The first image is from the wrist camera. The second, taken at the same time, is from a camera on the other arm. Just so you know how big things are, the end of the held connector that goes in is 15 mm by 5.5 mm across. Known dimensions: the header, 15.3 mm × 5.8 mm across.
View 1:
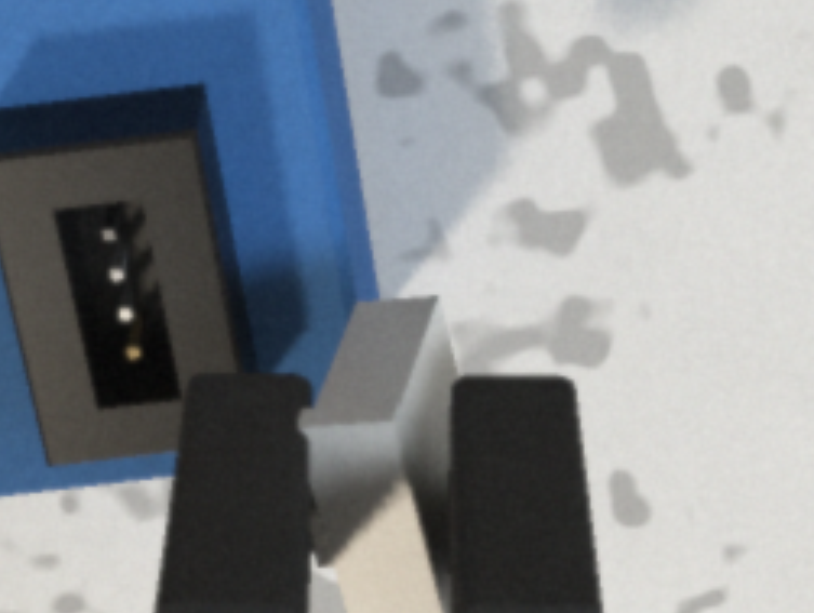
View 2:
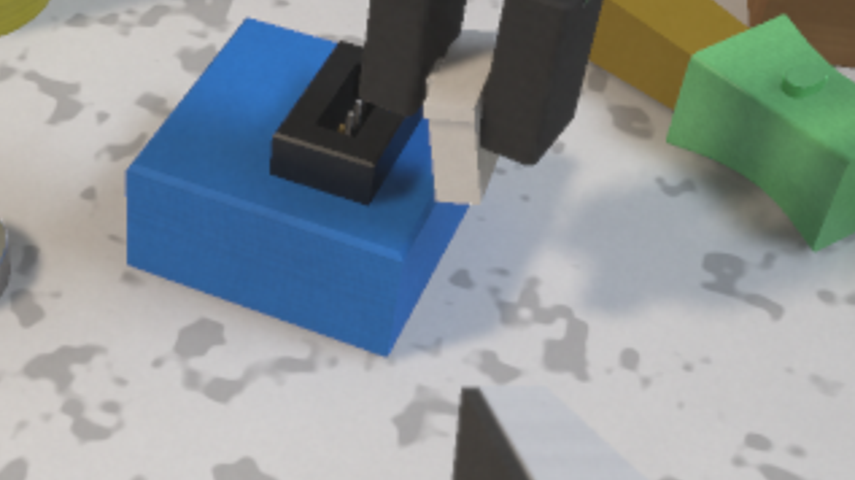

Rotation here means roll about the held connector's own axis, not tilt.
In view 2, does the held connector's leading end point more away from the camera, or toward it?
away
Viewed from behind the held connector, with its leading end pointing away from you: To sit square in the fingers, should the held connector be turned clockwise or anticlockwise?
clockwise
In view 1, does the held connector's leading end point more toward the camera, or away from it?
away
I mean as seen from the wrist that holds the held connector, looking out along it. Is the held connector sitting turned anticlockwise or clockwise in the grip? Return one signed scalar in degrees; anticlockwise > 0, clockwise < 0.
+13
